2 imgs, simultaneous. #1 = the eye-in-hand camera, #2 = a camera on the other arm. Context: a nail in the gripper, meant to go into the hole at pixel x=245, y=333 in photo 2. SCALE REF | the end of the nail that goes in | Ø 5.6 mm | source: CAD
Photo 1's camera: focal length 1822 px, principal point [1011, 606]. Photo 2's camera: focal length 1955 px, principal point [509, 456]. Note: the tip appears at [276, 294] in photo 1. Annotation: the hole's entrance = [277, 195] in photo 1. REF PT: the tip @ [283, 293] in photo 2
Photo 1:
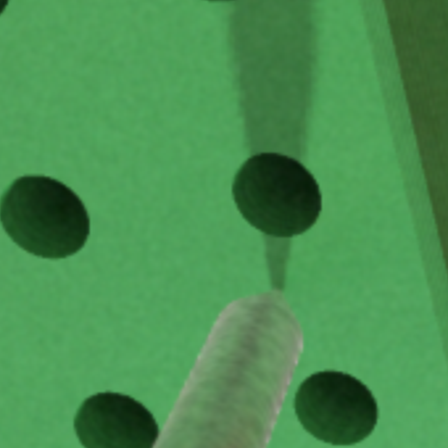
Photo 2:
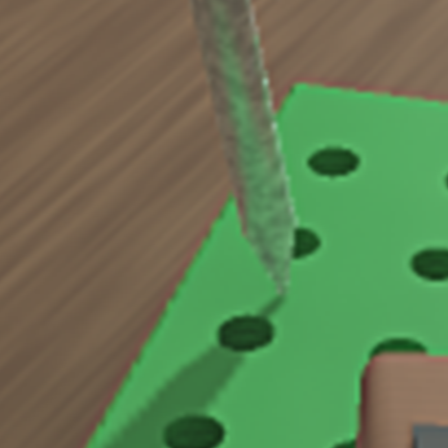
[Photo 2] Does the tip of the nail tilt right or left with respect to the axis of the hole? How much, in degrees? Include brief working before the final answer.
Tip at [283, 293]
30 mm back along its center line: [226, 30]
If it were straight, that would be at [264, 36]
The difference has a component of 37.4 px left
At about 10.78 px/mm, that's 37.4 / 10.78 = 3.5 mm
Its tail end leans asin(3.5 / 30) = 7° that way, so its tip points right
Final answer: right, 7 degrees
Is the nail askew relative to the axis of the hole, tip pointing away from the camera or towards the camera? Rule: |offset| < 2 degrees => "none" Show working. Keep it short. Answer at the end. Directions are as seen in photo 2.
If it were straight, the nail would be seen about 53° from end-on
It's seen about 57° from end-on
Its tail end leans 57 - 53 = 4° away from the camera, so its tip points towards the camera
Final answer: towards
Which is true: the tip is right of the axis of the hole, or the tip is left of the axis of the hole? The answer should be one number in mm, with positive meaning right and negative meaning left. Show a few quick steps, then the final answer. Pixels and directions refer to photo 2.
Tip at [283, 293], hole at [245, 333]
Gap along the axis ≈ 0.2 mm
Pushed straight in, it lands at [283, 295]
Its miss has a component of 40.9 px right
Scale that way ≈ 9.85 px/mm
Offset = 40.9 / 9.85 = 4.2 mm
Final answer: 4.2
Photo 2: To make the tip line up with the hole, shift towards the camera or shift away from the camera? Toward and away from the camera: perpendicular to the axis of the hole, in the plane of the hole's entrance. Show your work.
Photo 2: tip at [283, 293], hole at [245, 333]
Photo 1: tip at [276, 294], hole at [277, 195]
Let g be the gap along the axis, d the offset away from photo 2's camera, and s the offset to the right in photo 2
s ≈ 4.1 mm
In photo 2 it looks 3.7 mm out along the axis: 0.79 g + 0.62 d - 0.01 s = 3.7
In photo 1 it looks 4.5 mm across the axis (right is positive): 0.96 d - 0.28 s = 4.5
Solving: g = 0.1 mm, d = 5.9 mm
Final answer: towards
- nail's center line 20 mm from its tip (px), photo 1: [230, 403]
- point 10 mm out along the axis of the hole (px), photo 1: [233, 239]
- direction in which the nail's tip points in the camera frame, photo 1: [-0.20, -0.48, 0.85]
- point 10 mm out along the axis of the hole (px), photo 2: [238, 252]
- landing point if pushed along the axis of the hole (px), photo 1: [277, 293]
